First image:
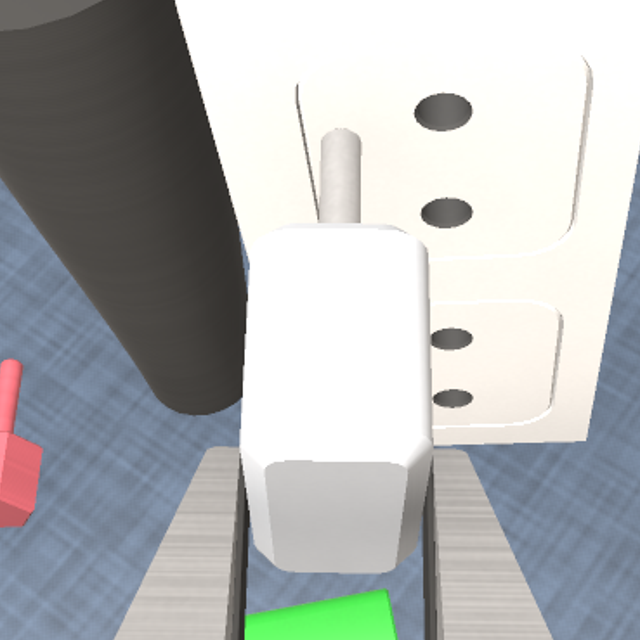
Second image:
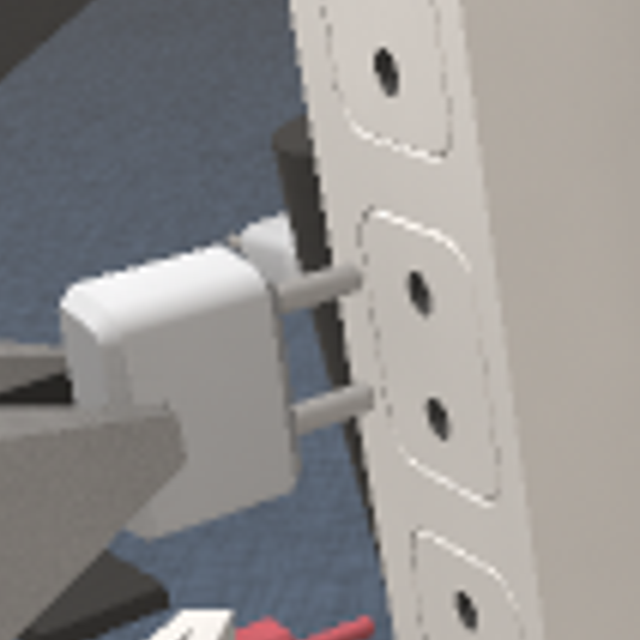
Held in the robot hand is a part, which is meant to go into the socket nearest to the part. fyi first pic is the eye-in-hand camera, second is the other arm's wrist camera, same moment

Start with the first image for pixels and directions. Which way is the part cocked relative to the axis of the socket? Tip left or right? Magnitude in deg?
0.0°
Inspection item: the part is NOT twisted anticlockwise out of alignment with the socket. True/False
True
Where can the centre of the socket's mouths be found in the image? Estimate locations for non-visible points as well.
(445, 165)
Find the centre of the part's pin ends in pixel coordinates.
(340, 190)
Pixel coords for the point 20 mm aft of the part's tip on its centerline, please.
(338, 340)
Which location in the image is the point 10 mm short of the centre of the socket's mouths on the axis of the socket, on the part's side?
(447, 236)
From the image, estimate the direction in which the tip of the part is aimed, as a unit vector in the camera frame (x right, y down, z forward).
[0.02, -0.88, 0.47]
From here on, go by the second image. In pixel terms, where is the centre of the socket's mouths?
(429, 357)
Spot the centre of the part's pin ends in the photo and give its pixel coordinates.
(363, 336)
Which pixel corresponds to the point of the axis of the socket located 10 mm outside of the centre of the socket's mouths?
(367, 376)
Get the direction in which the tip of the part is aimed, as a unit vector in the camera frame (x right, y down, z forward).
[0.79, -0.31, 0.53]
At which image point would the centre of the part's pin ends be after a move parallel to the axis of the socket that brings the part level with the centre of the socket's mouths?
(385, 330)
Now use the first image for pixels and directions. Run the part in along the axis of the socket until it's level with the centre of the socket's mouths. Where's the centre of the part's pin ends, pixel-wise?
(340, 164)
